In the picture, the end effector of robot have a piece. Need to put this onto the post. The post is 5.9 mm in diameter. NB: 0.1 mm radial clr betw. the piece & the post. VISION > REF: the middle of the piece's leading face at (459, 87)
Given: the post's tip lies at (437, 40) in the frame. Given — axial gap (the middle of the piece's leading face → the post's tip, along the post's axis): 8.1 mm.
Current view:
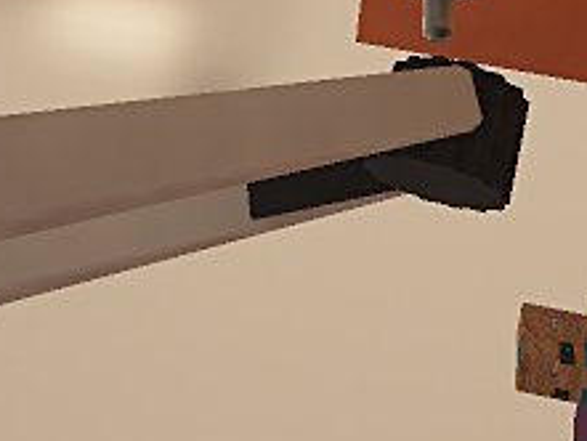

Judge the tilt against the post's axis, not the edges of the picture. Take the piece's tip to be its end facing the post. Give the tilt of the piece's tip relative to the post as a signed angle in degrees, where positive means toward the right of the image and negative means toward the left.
+11.7°

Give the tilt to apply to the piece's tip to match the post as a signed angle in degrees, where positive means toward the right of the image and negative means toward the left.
-11.7°

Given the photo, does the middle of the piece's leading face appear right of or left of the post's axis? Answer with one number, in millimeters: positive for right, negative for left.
4

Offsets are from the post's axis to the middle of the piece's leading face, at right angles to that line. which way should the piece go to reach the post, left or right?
left

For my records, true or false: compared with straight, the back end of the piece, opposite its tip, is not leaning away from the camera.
True

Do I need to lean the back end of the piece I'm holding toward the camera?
No.

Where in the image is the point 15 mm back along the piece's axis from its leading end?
(438, 169)

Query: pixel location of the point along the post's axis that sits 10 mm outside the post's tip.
(434, 94)

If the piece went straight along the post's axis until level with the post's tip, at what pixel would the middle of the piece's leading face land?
(461, 44)
